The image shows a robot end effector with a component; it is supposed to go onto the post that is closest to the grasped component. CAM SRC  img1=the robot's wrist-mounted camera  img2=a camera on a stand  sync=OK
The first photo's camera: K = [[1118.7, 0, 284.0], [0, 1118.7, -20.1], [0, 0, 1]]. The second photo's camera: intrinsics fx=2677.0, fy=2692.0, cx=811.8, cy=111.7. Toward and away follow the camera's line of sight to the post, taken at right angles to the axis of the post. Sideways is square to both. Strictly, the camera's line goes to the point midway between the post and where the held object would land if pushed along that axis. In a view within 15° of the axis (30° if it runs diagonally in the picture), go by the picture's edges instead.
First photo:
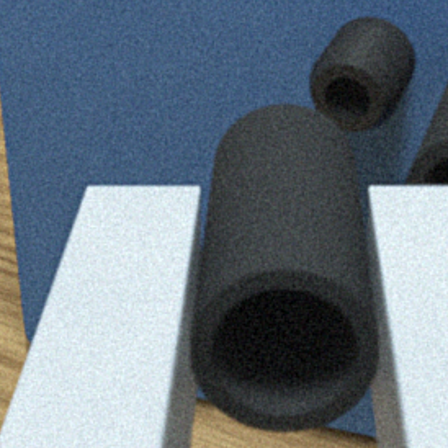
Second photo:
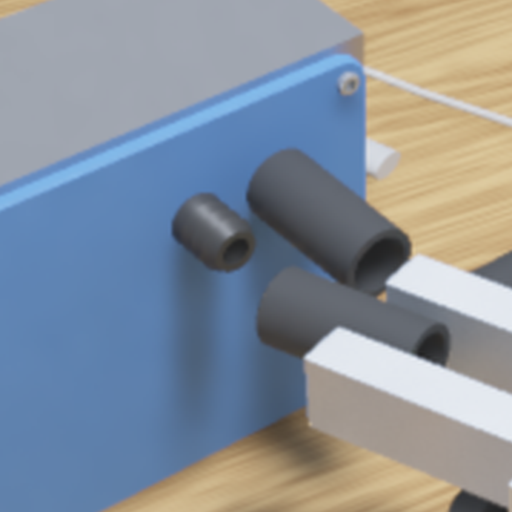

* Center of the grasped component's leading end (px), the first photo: [284, 168]
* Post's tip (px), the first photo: [347, 98]
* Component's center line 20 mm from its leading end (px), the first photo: [284, 263]
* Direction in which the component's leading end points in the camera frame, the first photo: [0.00, -0.30, 0.95]
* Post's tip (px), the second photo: [236, 251]
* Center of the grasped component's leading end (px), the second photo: [280, 305]
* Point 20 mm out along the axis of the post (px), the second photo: [296, 302]
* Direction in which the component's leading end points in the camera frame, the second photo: [-0.89, -0.30, 0.34]
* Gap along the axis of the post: 18.2 mm
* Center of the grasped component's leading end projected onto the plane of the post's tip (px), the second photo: [225, 259]
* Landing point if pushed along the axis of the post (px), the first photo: [328, 100]
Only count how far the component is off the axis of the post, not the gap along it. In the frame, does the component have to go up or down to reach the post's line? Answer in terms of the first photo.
It has to go up in the frame.
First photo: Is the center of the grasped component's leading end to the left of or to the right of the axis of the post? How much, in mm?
2.5 mm left
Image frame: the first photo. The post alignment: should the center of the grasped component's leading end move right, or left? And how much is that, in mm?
2.5 mm right
